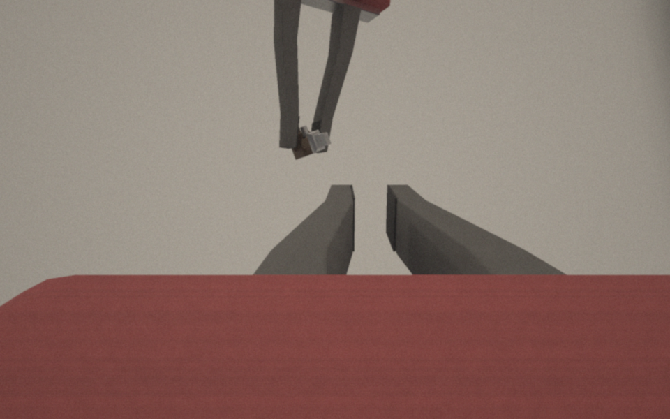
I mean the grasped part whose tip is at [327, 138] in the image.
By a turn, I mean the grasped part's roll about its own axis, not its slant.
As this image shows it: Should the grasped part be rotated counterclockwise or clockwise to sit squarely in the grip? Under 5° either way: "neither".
Clockwise

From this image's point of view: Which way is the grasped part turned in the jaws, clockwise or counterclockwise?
Counterclockwise

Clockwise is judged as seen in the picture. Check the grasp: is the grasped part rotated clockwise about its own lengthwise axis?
No

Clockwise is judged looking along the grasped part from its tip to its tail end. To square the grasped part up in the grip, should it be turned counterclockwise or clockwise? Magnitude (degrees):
28° clockwise
